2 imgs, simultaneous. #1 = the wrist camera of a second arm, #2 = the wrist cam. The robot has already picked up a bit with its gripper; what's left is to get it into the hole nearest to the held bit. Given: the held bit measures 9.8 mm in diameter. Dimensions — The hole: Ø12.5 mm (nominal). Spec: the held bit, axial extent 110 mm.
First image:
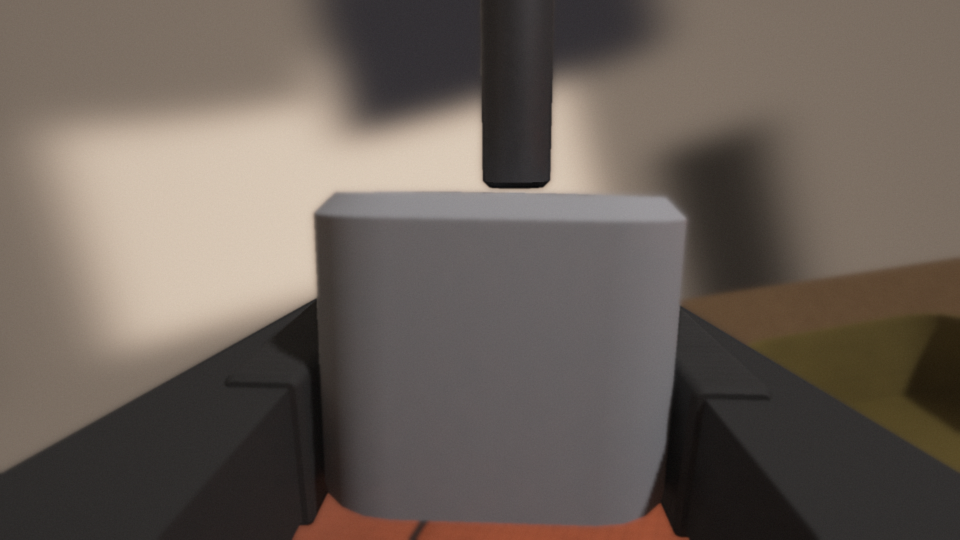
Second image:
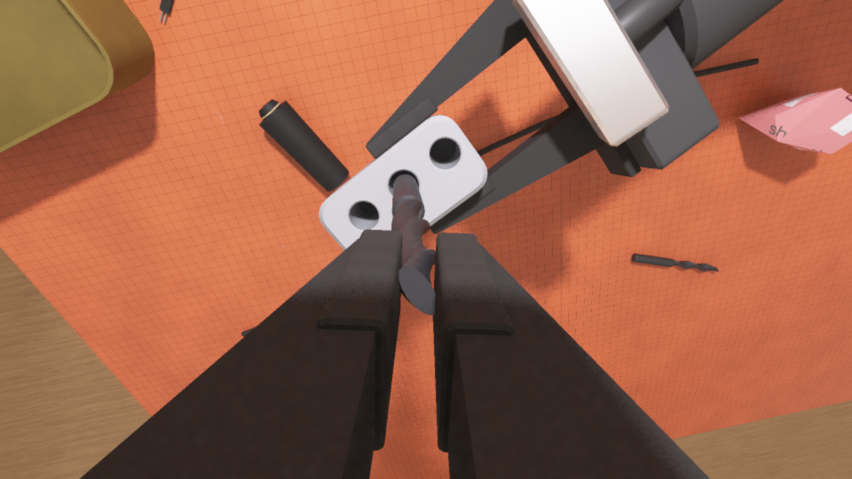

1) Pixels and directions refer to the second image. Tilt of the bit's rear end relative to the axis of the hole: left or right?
Right

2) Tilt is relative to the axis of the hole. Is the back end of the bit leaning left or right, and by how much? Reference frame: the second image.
Right, 4°

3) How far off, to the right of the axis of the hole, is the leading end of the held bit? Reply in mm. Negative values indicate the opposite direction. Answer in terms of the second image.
0.7

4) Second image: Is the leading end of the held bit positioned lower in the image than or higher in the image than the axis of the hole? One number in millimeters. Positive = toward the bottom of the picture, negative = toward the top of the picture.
0.0

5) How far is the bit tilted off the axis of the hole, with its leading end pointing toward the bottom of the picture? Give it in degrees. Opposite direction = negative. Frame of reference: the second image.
1
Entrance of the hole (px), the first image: (519, 193)
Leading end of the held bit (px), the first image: (516, 187)
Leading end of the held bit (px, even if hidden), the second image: (405, 186)
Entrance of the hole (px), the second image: (403, 185)
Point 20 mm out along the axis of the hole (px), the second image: (401, 195)
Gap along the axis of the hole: 0.7 mm
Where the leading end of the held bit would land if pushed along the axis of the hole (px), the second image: (405, 186)
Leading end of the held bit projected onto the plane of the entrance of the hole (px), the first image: (516, 193)

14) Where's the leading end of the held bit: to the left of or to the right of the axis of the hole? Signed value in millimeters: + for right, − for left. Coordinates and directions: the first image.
-0.4

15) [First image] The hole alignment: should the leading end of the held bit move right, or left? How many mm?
0.4 mm right

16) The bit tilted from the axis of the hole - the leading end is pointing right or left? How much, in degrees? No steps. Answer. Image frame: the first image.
1° right

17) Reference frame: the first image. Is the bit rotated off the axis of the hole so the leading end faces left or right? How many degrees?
1° right
